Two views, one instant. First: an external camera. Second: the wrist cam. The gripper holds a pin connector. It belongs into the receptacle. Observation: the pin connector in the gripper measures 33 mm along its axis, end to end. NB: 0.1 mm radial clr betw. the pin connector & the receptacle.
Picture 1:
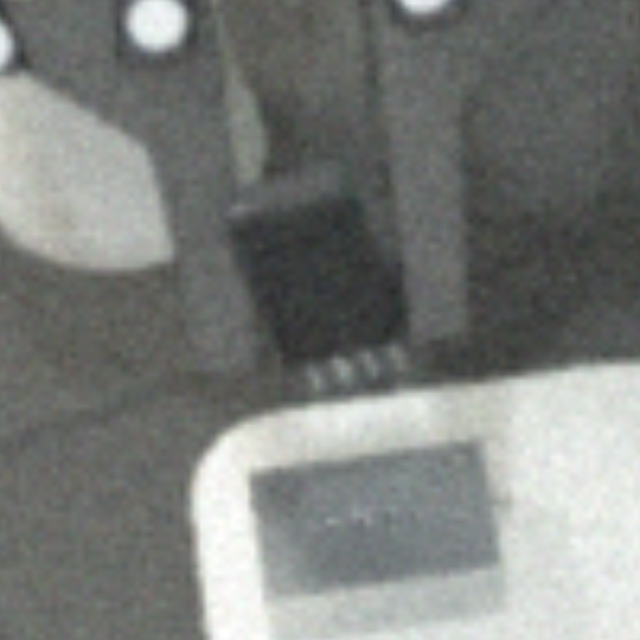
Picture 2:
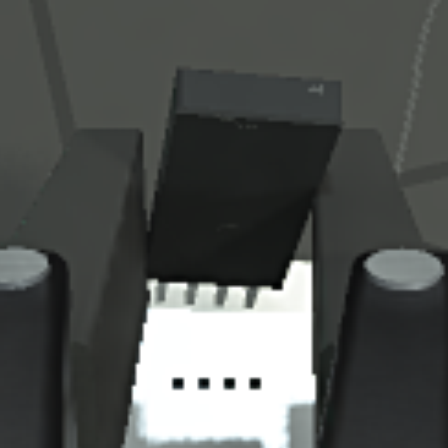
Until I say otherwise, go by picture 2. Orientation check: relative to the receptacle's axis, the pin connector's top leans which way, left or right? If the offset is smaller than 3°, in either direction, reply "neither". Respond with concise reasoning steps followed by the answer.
Leading end at [204, 301]
30 mm back along its center line: [254, 115]
If it were straight, that would be at [180, 158]
The difference has a component of 80.8 px right
At about 14.8 px/mm, that's 80.8 / 14.8 = 5.5 mm
Its top leans asin(5.5 / 30) = 11° that way, so its leading end points left
Answer: Right

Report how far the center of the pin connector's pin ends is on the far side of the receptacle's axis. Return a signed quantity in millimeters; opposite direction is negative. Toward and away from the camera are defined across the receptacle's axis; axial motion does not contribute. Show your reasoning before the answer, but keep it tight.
Picture 2: leading end at [204, 301], receptacle at [216, 382]
Picture 1: leading end at [360, 375], receptacle at [373, 518]
Let g be the gap along the axis, d the offset away from picture 2's camera, and s the offset to the right in picture 2
s ≈ 0.1 mm
In picture 2 it looks 7.0 mm out along the axis: 0.27 g + 0.96 d = 7.0
In picture 1 it looks 12.8 mm out along the axis: 0.59 g - 0.79 d - 0.18 s = 12.8
Solving: g = 22.9 mm, d = 0.9 mm
Answer: 0.9

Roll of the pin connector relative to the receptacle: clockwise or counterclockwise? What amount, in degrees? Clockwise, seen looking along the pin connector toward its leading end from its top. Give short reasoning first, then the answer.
Across its leading end, its midline runs from [155, 298] to [252, 304]
Matched to the receptacle, that would run from [155, 297] to [252, 304]
So it's rolled about 0°
Answer: 0°

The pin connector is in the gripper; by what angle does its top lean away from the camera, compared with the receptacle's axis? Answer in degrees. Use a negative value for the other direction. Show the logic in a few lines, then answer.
Leading end at [204, 301]
30 mm back along its center line: [254, 115]
If it were straight, that would be at [180, 158]
The difference has a component of 33.6 px farther from the camera
At about 13.51 px/mm, that's 33.6 / 13.51 = 2.5 mm
Its top leans asin(2.5 / 30) = 5° that way, so its leading end points closer to the camera
Answer: 5
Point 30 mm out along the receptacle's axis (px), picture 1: [354, 320]
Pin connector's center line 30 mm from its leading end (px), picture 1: [289, 207]
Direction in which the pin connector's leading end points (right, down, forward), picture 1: [0.15, 0.60, 0.78]
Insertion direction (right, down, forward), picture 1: [0.01, 0.72, 0.70]
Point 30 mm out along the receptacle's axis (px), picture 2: [199, 282]
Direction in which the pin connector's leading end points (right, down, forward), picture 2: [-0.15, 0.43, 0.89]
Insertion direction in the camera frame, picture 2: [0.02, 0.33, 0.94]
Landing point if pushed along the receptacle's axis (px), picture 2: [216, 375]
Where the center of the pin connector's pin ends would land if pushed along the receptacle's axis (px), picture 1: [375, 525]
